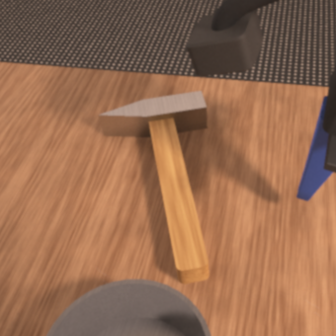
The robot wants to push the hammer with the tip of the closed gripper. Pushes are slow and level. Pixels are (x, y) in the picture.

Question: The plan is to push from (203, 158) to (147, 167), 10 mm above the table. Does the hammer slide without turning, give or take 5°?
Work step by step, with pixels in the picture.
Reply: In the picture, it goes mostly left.
The center of mass is at (164, 122).
The push's line passes below the center of mass.
Pushing left, below the center of mass, turns it clockwise.
Answer: No.
